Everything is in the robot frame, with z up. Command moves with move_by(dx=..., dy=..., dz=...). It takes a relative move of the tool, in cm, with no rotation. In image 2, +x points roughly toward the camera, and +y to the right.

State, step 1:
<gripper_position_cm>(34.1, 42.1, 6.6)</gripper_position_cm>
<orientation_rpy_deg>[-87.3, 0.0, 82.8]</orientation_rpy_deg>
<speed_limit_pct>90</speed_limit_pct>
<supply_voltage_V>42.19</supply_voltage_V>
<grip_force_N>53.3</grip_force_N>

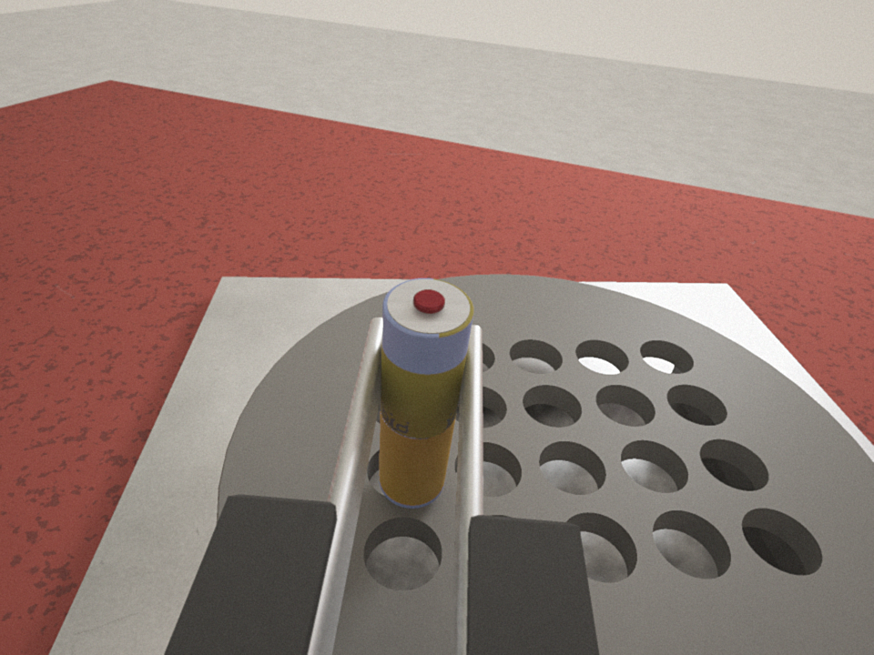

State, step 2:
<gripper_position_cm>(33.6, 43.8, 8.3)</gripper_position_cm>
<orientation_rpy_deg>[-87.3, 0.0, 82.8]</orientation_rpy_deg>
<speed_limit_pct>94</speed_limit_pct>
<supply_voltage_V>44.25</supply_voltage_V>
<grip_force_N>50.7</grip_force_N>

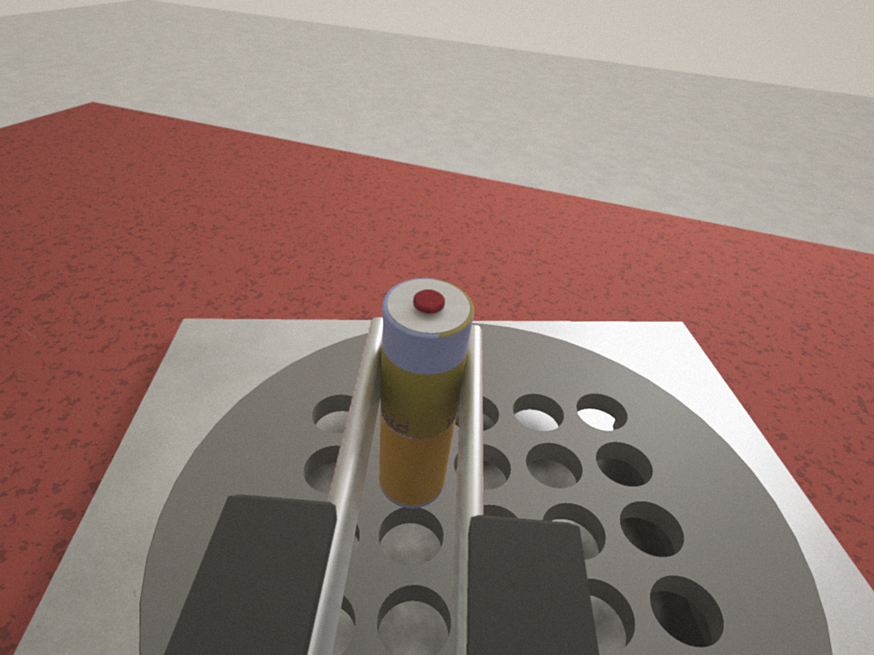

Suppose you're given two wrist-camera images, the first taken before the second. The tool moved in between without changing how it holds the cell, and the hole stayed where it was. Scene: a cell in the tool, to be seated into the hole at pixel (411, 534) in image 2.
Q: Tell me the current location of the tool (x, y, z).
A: (33.6, 43.8, 8.3)
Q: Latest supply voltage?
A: 44.25 V
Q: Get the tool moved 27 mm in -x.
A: move_by(dx=-2.7, dy=0.0, dz=0.0)
